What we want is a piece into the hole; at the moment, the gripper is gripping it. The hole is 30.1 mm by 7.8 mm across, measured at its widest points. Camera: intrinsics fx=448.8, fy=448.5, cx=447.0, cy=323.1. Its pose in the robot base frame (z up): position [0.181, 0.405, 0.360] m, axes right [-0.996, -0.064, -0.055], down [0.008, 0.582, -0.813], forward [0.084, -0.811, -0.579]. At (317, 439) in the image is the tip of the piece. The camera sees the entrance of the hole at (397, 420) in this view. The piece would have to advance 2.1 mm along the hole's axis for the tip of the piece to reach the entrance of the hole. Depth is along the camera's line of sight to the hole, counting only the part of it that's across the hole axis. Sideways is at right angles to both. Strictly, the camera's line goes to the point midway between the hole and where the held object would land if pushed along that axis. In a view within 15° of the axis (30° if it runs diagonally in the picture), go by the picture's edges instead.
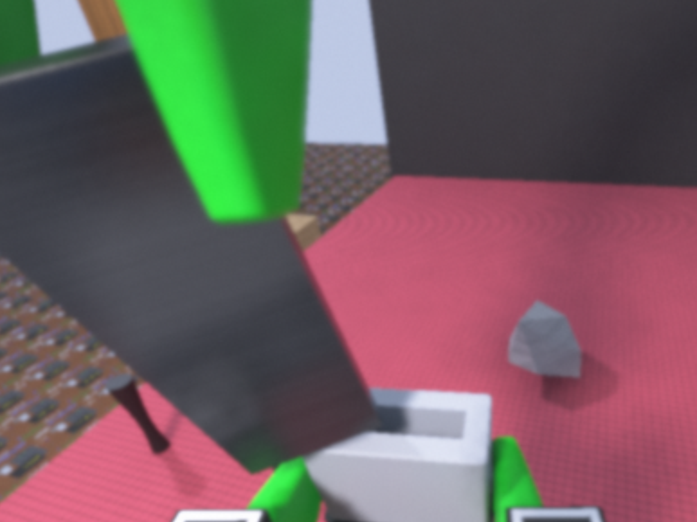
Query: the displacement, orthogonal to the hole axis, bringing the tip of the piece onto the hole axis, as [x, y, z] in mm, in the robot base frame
[-16.1, -6.8, 0.5]

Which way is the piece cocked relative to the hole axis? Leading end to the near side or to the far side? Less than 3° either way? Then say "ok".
Far side

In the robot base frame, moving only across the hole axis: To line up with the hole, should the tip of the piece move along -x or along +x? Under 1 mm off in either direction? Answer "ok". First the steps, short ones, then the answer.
Move right ≈ 17.5 mm, along [-0.90, -0.43, 0.03]
Move to the far side ≈ -0.7 mm, along [0.43, -0.90, 0.07]
x: 17.5 × -0.9 + -0.7 × 0.43 = -16.1 mm
Answer: -x

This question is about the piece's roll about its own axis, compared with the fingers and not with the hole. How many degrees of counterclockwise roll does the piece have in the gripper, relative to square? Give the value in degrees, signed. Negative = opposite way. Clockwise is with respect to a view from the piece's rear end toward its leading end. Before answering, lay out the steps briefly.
Across its leading end, its midline runs from (251, 463) to (380, 415)
Square in the fingers, that would run from (256, 436) to (380, 441)
So it's rolled about 25° counterclockwise
Answer: 25

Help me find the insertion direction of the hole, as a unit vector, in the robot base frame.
[0.00, -0.07, -1.00]

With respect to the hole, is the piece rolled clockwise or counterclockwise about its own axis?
Counterclockwise

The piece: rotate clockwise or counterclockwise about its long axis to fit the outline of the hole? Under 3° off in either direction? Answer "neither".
Clockwise

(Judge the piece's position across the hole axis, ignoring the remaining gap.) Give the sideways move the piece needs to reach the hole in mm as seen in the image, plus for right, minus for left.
+17.5 mm

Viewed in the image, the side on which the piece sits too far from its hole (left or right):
Left

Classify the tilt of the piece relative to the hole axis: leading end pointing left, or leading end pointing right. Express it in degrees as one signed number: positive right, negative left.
7

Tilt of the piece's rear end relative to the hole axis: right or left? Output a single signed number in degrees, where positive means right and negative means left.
-7
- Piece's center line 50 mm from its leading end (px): (181, 259)
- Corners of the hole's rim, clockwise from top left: (339, 402), (466, 410), (463, 439), (328, 429)
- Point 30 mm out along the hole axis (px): (376, 315)
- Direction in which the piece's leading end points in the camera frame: [0.13, 0.66, 0.74]
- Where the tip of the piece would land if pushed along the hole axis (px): (319, 444)
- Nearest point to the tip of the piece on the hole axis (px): (396, 414)
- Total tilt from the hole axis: 10°
